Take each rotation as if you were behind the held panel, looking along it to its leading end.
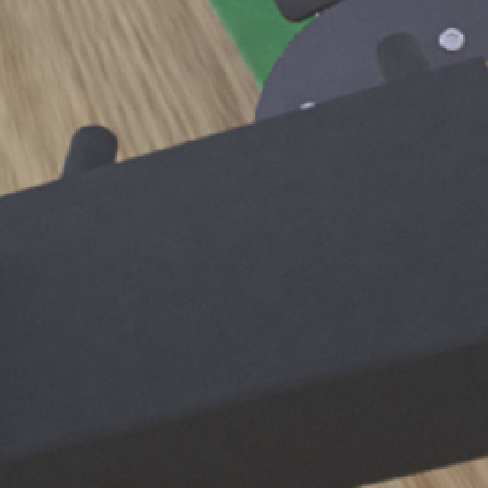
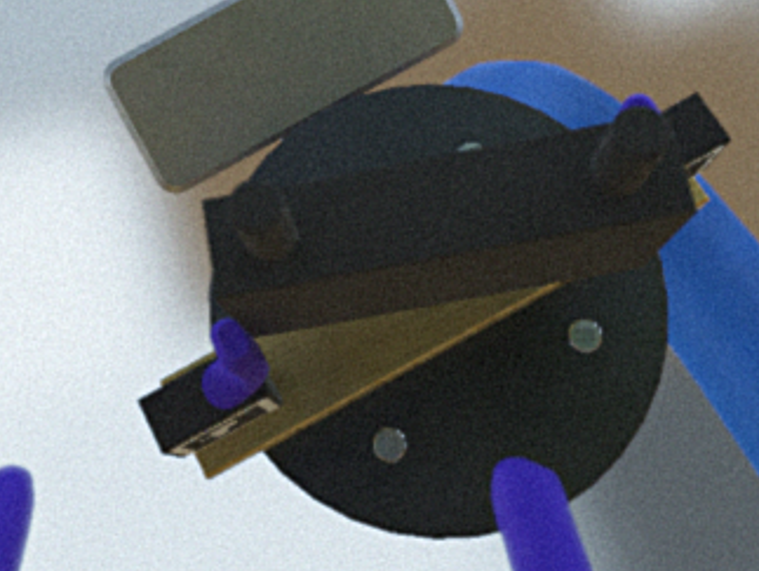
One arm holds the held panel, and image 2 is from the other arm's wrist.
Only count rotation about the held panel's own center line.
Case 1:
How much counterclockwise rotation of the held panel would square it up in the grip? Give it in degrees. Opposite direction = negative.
-18
